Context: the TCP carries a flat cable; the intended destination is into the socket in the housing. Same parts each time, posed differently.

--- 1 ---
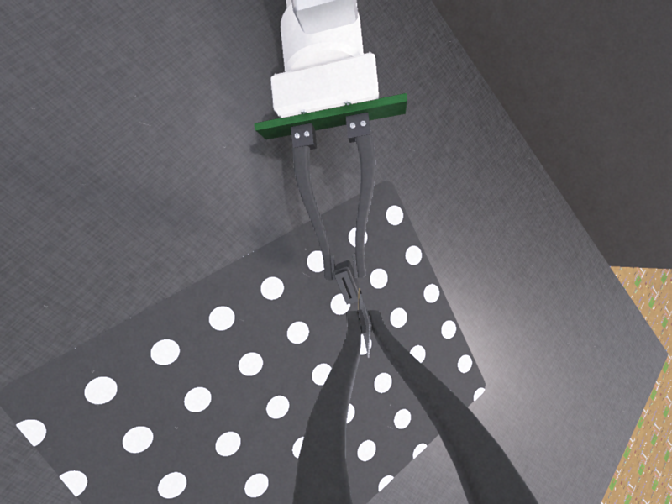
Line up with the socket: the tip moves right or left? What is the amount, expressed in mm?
9.0 mm left

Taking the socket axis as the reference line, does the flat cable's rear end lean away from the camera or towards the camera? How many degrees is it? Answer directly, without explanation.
3 degrees towards

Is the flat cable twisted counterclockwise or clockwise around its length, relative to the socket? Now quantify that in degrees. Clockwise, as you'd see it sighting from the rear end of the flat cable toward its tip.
22 degrees clockwise

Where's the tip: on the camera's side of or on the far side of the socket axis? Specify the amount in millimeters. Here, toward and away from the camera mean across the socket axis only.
4.7 mm to the camera's side

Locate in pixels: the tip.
[358, 300]

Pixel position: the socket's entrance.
[346, 288]

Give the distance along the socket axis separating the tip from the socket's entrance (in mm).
30.0

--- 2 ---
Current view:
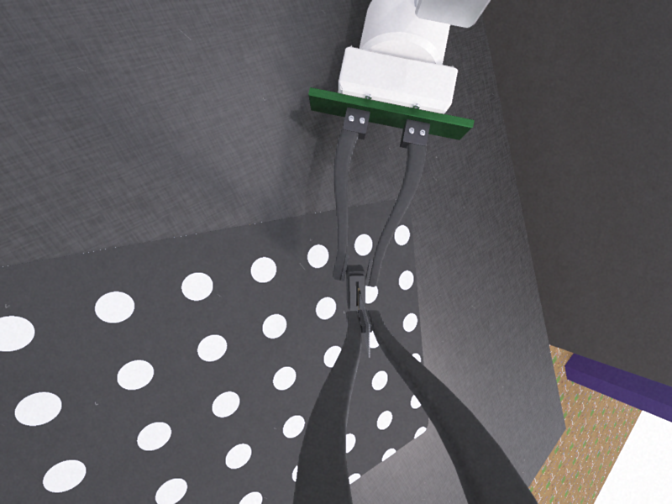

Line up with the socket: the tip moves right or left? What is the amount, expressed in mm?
0.0 mm

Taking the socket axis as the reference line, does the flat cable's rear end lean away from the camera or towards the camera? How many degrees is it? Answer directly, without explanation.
0 degrees

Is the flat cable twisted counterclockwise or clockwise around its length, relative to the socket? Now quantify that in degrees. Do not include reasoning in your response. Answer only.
0 degrees

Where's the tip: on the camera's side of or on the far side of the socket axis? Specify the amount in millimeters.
0.0 mm

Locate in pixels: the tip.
[359, 300]

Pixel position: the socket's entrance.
[357, 293]

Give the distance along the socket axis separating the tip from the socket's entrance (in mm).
12.0

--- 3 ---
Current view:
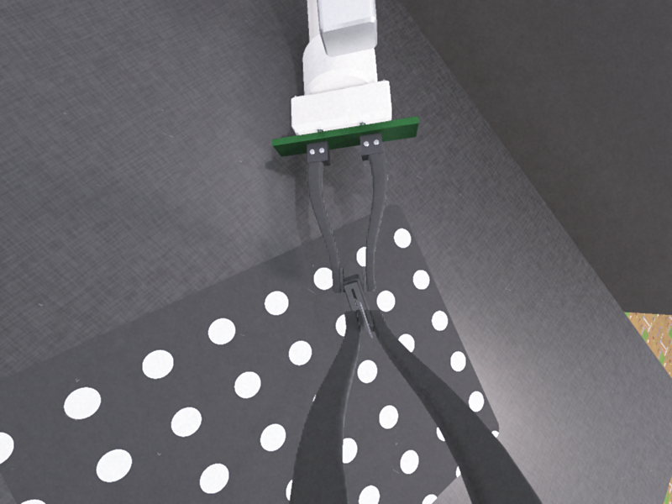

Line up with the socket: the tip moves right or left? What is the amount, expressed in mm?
2.8 mm left

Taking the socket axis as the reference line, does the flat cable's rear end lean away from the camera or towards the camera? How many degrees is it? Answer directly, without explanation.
14 degrees towards

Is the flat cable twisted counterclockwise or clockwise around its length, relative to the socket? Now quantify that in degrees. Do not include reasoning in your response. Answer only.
0 degrees

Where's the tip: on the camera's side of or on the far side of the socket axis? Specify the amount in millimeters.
0.6 mm to the far side

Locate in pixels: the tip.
[359, 311]

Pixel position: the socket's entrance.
[355, 300]

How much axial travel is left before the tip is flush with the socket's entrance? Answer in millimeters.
Can't tell exactly from this far: roughly 13 to 35 mm. A closer look would settle it.

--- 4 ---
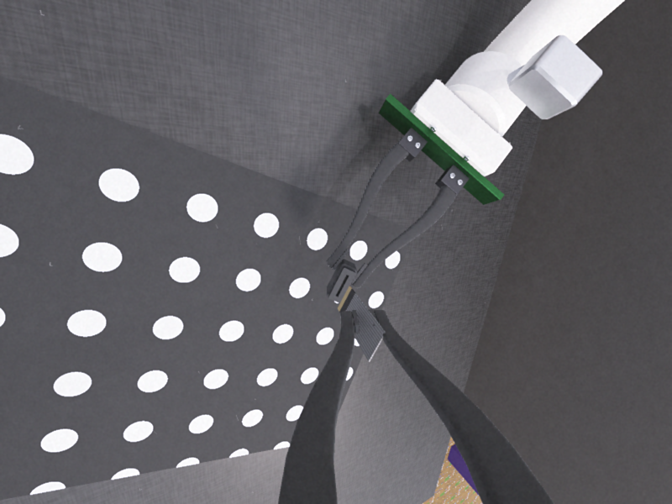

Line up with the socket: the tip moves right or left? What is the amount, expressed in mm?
0.1 mm left

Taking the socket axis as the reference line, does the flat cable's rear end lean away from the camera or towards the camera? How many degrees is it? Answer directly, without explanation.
10 degrees away

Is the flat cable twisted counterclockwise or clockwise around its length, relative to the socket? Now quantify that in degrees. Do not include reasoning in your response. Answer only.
0 degrees

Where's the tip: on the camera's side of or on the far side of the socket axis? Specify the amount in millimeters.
0.0 mm

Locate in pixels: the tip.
[344, 297]

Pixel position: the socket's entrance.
[342, 285]

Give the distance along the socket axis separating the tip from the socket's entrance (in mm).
23.4

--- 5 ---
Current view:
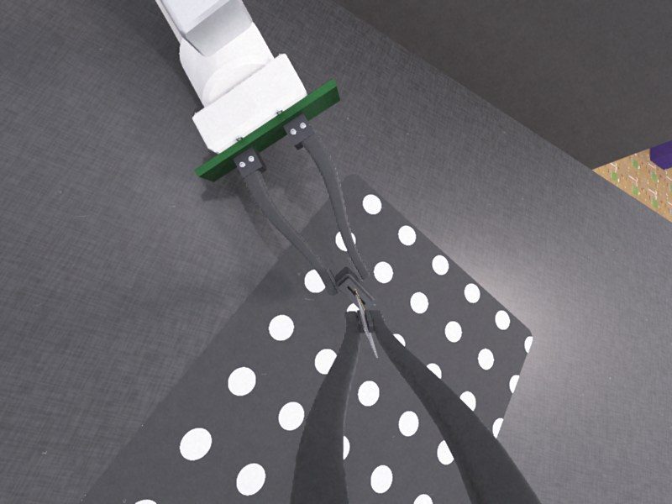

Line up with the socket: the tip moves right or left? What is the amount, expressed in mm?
1.3 mm left

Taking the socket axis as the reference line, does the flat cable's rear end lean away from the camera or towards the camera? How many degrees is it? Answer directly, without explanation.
1 degree away

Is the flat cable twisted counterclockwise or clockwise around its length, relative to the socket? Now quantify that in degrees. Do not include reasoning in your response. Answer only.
20 degrees clockwise

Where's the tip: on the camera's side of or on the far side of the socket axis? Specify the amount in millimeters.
1.6 mm to the camera's side

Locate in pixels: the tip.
[359, 299]

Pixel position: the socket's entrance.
[356, 295]

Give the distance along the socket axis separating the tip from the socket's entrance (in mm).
11.4

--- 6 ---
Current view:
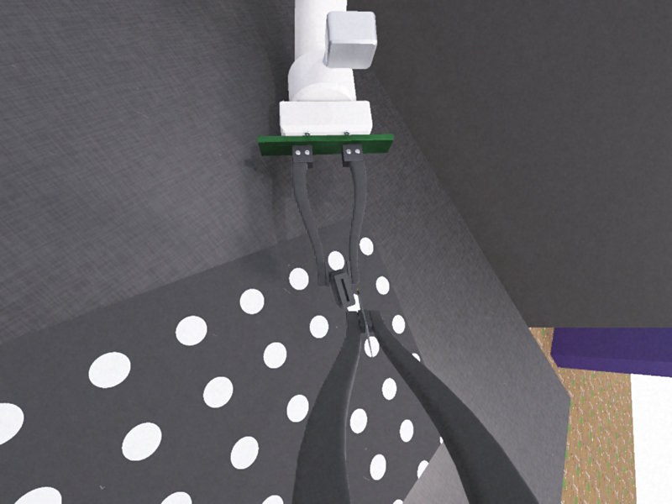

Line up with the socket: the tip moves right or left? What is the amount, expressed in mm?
2.7 mm left

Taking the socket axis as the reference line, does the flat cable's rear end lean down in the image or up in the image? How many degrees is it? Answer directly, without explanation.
13 degrees down

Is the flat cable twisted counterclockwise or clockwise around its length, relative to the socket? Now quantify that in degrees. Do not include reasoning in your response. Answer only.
5 degrees clockwise

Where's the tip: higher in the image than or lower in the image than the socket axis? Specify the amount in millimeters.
3.2 mm lower

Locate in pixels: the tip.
[359, 300]

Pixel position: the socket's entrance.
[345, 290]

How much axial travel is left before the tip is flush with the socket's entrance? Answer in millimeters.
Can't tell exactly when looking along the axis: roughly 20 to 42 mm. A look from the side would help.
